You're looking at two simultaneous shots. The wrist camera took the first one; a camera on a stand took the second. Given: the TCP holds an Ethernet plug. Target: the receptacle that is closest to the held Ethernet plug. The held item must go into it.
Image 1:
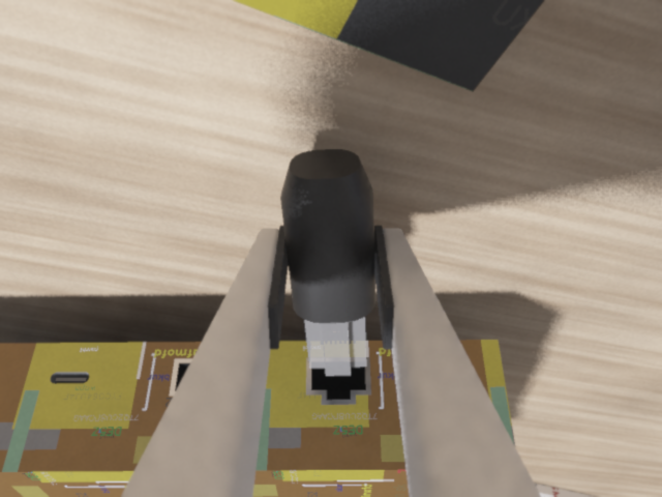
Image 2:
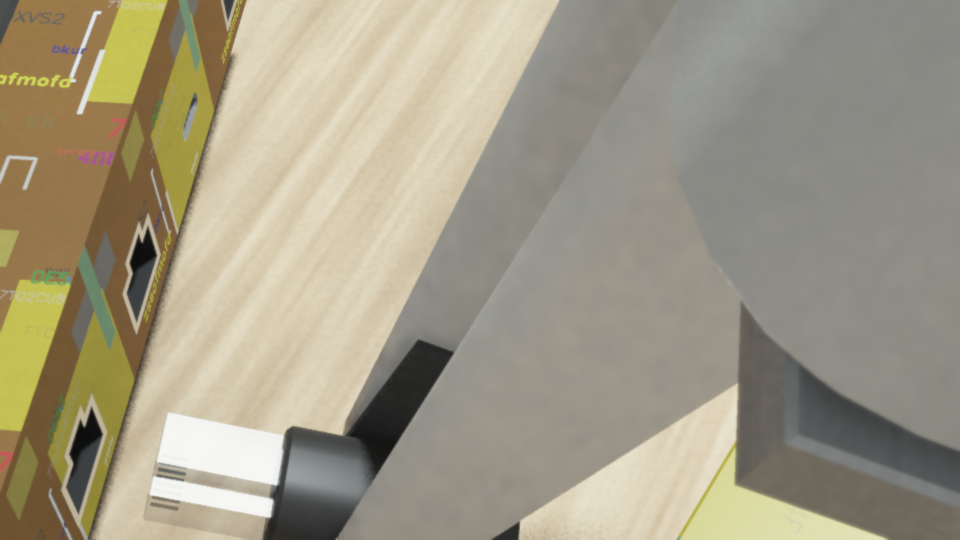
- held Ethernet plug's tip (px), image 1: (338, 356)
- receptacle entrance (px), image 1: (338, 375)
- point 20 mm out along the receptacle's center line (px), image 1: (337, 329)
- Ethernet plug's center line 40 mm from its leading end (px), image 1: (326, 191)
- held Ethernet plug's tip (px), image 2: (154, 465)
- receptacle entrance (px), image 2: (84, 460)
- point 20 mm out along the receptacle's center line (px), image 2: (243, 473)
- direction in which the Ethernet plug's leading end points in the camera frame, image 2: [-0.96, -0.21, -0.17]
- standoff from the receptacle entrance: 8.8 mm
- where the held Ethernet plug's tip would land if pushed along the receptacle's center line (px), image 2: (84, 460)
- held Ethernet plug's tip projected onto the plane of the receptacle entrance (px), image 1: (338, 376)
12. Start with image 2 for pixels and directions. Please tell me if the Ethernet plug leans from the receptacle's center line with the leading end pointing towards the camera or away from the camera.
towards
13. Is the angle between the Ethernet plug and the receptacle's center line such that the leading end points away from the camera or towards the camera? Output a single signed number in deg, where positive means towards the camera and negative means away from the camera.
16
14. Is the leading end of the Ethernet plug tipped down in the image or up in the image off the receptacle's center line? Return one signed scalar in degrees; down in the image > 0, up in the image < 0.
-6
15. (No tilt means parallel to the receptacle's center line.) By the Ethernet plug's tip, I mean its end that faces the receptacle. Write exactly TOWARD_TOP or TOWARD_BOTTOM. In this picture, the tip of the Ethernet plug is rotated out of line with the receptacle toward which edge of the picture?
TOWARD_TOP
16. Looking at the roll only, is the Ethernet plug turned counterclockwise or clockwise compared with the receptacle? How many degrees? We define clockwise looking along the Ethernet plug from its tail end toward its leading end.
0 degrees
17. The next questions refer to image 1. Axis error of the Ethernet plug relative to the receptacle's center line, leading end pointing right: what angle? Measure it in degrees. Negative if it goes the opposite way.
2
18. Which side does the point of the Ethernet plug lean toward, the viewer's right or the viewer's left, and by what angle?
The viewer's right, 2°
